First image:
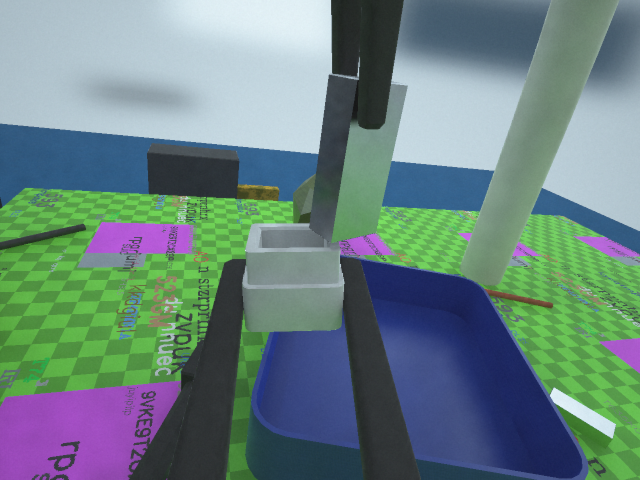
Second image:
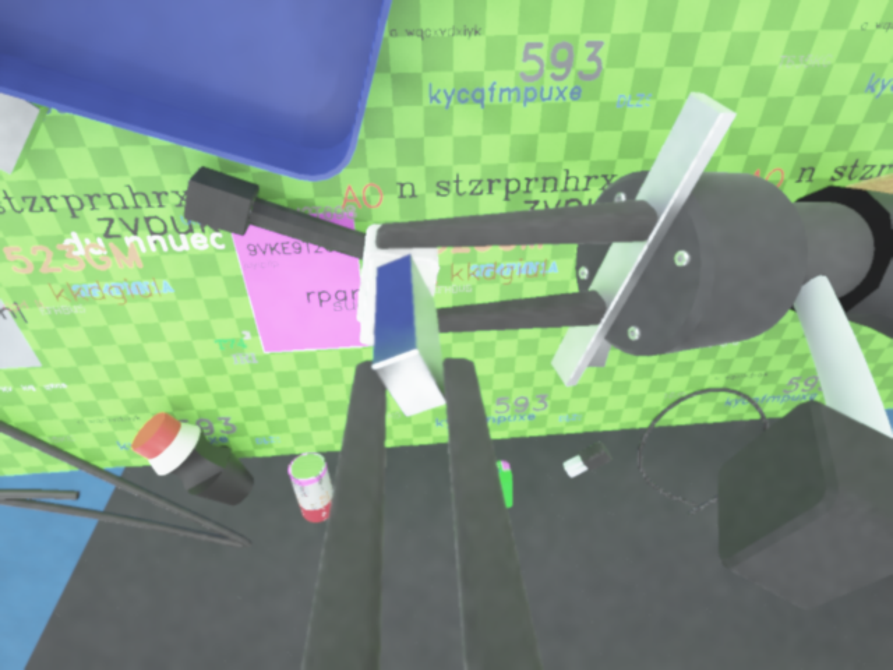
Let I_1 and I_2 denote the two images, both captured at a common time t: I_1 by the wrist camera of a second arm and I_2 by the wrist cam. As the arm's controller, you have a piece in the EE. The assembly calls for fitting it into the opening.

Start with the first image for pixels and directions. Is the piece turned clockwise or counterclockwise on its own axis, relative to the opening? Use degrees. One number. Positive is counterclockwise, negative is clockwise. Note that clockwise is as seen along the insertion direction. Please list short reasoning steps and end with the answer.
Across its tip, its midline runs from (319, 236) to (363, 226)
Matched to the opening, that would run from (313, 228) to (371, 233)
So it's rolled about 33° counterclockwise
Answer: 33
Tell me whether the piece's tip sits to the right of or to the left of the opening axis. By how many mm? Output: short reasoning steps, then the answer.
Tip at (342, 231), opening at (293, 236)
Gap along the axis ≈ 1.8 mm
Pushed straight in, it lands at (342, 237)
Its miss has a component of 49.2 px right
Scale that way ≈ 3.69 px/mm
Offset = 49.2 / 3.69 = 13.3 mm
Answer: Right, 13.3 mm
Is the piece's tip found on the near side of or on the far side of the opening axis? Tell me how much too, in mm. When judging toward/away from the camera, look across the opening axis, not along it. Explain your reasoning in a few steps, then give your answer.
The first image: tip at (342, 231), opening at (293, 236)
The second image: tip at (406, 283), opening at (396, 316)
Let g be the gap along the axis, d the offset away from the first image's camera, and s the offset to the right in the first image
s ≈ 13.3 mm
In the first image it looks 1.3 mm out along the axis: 0.9 g + 0.43 d - 0.03 s = 1.3
In the second image it looks 2.5 mm across the axis (right is positive): -0.98 d + 0.21 s = 2.5
Solving: g = 1.7 mm, d = 0.3 mm
Answer: Far side, 0.3 mm
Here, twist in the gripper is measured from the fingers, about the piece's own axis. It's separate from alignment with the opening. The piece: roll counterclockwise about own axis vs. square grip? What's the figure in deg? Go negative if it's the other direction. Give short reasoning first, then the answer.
Across its tip, its midline runs from (319, 236) to (363, 226)
Square in the fingers, that would run from (314, 231) to (369, 231)
So it's rolled about 23° counterclockwise
Answer: 23
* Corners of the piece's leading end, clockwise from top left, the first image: (308, 228), (352, 220), (375, 233), (330, 244)
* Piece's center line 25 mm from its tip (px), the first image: (359, 137)
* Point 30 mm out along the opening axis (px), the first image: (292, 121)
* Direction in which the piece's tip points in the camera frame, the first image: [-0.13, 0.89, 0.44]
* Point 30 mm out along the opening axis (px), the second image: (394, 401)
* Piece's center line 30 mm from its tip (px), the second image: (410, 359)
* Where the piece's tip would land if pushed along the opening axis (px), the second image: (406, 279)
